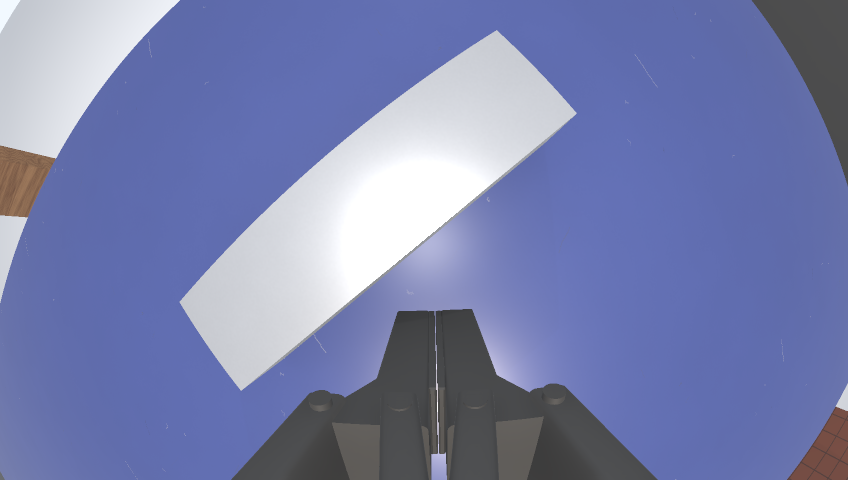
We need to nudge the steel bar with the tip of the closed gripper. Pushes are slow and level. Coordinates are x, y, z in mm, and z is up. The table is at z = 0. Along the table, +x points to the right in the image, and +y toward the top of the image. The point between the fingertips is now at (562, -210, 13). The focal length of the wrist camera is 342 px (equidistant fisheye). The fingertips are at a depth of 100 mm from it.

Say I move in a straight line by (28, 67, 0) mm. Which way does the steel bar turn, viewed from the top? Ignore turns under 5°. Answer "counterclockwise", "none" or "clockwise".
counterclockwise

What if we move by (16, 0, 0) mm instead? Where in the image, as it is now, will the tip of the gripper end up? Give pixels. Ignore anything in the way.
(486, 341)

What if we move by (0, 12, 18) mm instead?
(436, 314)

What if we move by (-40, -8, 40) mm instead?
(250, 416)

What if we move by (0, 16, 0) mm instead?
(436, 288)

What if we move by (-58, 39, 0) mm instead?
(257, 214)
